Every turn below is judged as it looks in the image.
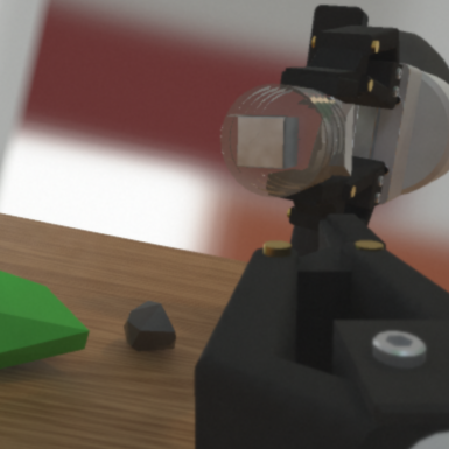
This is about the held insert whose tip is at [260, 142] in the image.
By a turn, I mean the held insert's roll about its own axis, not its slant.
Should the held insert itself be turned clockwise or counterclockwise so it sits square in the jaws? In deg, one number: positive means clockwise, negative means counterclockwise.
7.0
